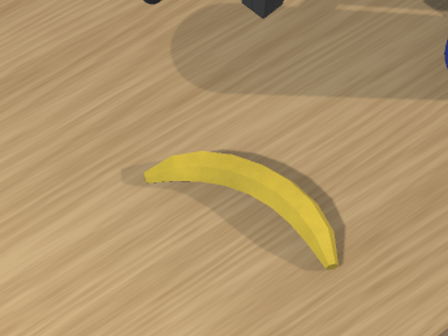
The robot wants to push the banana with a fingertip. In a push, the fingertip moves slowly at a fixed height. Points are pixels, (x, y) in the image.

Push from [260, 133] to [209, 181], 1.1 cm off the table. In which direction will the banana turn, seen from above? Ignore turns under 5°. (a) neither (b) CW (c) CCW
c
